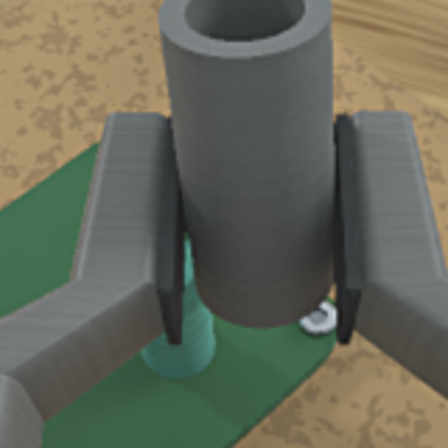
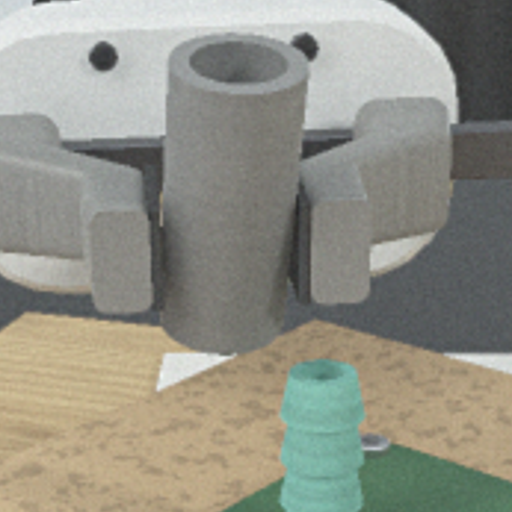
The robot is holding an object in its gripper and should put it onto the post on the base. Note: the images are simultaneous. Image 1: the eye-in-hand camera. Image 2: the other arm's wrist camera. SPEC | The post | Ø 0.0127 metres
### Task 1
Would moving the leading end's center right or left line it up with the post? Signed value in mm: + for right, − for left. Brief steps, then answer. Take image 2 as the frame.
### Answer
Leading end at (221, 319), post at (322, 372)
Gap along the axis ≈ 6.8 mm
Pushed straight on, it lands at (222, 361)
Its miss has a component of 100.8 px left
Scale that way ≈ 6.74 px/mm
Offset = 100.8 / 6.74 = 15.0 mm
So: 15.0
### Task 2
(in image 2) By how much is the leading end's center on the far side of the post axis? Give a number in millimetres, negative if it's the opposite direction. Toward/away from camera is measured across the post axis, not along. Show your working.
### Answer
Image 2: leading end at (221, 319), post at (322, 372)
Image 1: leading end at (264, 277), post at (163, 262)
Let g be the gap along the axis, d the offset away from image 2's camera, and s the offset to the right in image 2
s ≈ -15.0 mm
In image 2 it looks 7.7 mm out along the axis: 0.92 g + 0.39 d + 0.02 s = 7.7
In image 1 it looks -4.2 mm out along the axis: 0.49 g - 0.83 d + 0.26 s = -4.2
Solving: g = 6.8 mm, d = 4.4 mm
So: 4.4
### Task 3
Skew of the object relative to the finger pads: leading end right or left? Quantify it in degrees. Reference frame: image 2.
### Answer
3° left
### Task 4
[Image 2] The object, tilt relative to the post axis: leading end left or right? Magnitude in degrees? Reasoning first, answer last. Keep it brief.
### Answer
Leading end at (221, 319)
30 mm back along its center line: (233, 140)
If it were straight, that would be at (217, 120)
The difference has a component of 17.2 px right
At about 7.25 px/mm, that's 17.2 / 7.25 = 2.4 mm
Its top leans asin(2.4 / 30) = 5° that way, so its leading end points left
So: 5° left
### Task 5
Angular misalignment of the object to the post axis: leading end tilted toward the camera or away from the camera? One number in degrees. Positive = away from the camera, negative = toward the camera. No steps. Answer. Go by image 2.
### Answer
14
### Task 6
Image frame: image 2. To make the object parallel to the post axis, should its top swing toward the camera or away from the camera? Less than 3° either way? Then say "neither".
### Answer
away
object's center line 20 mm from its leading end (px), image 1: (256, 163)
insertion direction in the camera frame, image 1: [0.02, 0.71, 0.70]
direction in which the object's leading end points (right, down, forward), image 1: [0.07, 0.87, 0.50]
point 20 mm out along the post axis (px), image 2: (324, 242)
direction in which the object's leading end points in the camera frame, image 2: [-0.02, 0.79, 0.62]
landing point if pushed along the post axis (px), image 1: (264, 299)
